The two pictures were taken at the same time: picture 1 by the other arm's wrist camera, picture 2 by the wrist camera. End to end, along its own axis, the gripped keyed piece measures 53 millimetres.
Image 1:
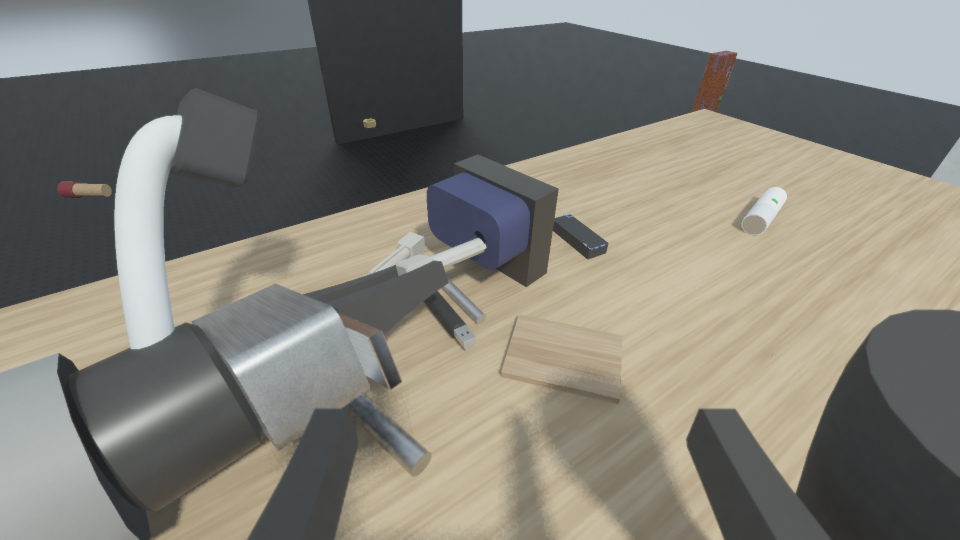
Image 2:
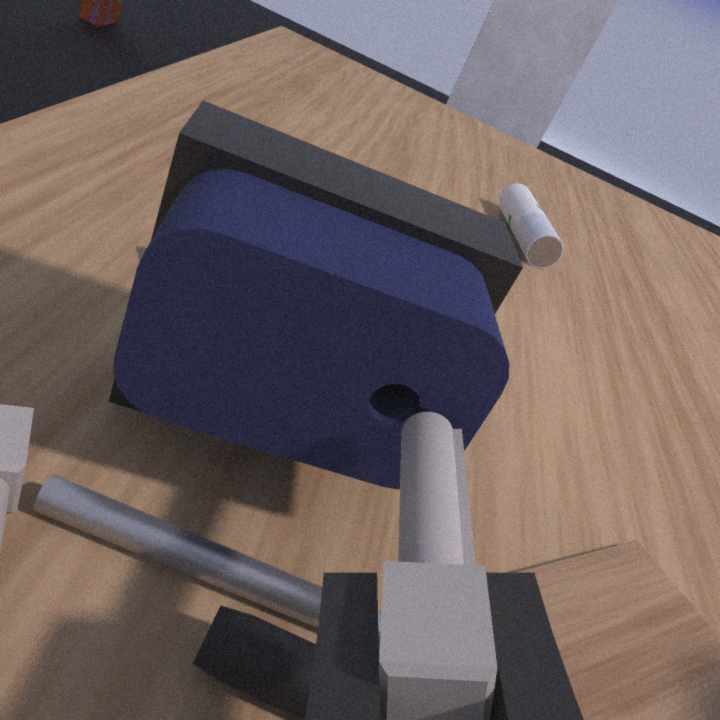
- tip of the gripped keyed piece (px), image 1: (480, 245)
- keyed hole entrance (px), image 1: (479, 238)
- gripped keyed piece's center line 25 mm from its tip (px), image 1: (446, 258)
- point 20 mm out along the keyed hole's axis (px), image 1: (454, 251)
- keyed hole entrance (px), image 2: (394, 404)
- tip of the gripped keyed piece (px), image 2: (427, 431)
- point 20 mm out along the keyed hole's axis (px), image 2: (399, 483)
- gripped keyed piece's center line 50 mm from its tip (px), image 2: (434, 686)
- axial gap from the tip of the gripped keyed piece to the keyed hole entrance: 0.49 cm
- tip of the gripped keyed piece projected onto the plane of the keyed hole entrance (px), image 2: (425, 413)
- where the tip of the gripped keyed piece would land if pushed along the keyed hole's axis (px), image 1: (486, 241)
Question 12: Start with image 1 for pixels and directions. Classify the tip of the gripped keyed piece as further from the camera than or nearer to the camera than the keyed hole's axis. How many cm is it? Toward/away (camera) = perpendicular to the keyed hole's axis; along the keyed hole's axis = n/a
nearer, 0.44 cm
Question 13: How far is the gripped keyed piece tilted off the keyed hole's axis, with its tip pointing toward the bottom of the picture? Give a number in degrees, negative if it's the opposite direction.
5.8
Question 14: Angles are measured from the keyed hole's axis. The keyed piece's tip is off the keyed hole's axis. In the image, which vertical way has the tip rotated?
Down
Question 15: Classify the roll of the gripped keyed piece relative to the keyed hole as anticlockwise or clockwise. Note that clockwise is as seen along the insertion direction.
anticlockwise
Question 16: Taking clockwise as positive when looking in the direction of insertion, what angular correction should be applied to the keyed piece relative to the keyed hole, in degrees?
22.4°
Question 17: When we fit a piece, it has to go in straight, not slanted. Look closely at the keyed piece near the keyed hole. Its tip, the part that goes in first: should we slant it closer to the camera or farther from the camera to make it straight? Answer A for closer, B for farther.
B
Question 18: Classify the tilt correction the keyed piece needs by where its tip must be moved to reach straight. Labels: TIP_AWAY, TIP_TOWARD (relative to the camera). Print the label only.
TIP_AWAY
